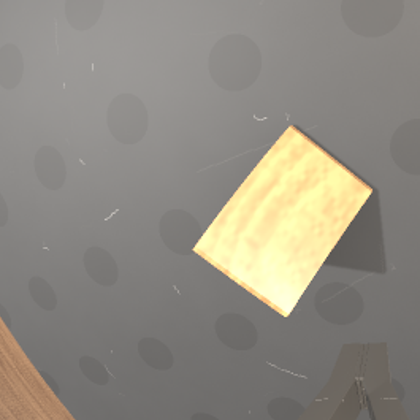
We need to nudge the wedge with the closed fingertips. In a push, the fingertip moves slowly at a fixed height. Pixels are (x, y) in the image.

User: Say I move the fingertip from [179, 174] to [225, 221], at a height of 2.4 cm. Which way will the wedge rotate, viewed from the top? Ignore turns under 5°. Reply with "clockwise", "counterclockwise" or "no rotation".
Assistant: counterclockwise
